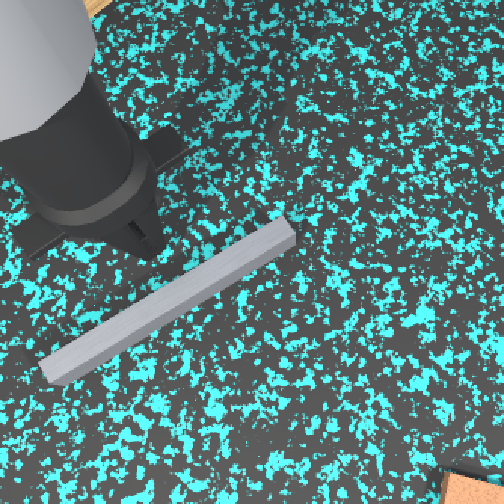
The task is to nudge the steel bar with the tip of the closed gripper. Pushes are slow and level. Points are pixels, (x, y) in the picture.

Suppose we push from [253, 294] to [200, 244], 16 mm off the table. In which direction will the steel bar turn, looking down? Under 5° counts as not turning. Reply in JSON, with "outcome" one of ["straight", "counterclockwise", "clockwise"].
{"outcome": "counterclockwise"}
